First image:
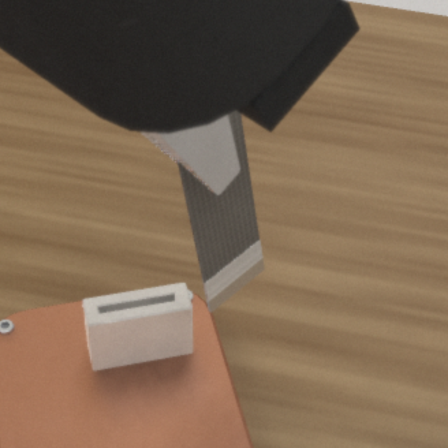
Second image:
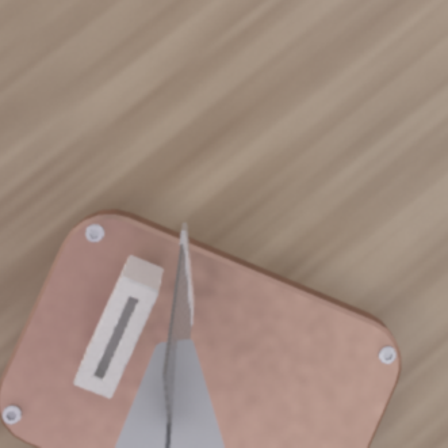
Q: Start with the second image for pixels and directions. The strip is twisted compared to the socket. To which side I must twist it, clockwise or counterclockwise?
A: Clockwise
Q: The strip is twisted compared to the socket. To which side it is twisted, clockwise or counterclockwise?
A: Counterclockwise
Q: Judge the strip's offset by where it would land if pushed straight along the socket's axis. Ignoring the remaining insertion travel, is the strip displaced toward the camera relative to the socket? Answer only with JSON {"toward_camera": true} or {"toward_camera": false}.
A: {"toward_camera": true}
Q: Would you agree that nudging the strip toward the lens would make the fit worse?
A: Yes
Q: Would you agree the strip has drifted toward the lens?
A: Yes
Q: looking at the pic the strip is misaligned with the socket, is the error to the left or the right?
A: to the right
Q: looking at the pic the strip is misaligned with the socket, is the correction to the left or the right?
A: to the left
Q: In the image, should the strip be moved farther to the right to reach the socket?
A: No
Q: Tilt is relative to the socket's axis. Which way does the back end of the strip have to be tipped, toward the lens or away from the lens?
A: Toward the lens
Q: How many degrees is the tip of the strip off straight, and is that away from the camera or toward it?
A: 8.3°, toward the camera
